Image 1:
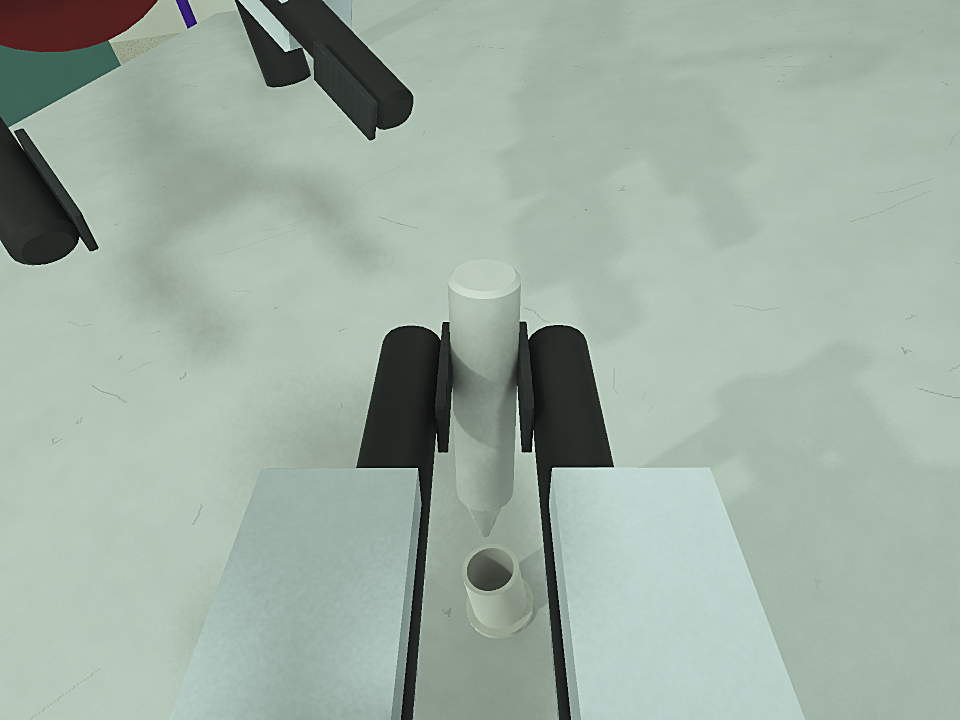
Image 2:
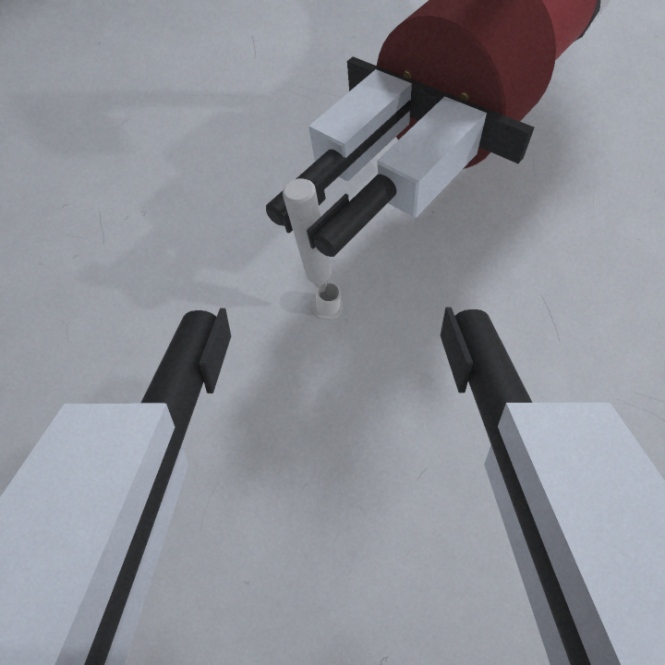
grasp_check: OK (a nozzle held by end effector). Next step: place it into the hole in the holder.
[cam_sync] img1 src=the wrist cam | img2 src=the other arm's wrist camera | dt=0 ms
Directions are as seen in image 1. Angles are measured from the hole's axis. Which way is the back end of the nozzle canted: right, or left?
It's canted right.
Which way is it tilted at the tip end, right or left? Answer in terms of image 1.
left
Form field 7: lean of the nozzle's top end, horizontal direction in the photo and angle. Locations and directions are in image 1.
Right, 9°
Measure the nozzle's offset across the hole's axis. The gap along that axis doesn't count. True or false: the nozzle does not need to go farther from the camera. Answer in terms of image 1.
True
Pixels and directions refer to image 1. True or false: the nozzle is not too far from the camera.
False
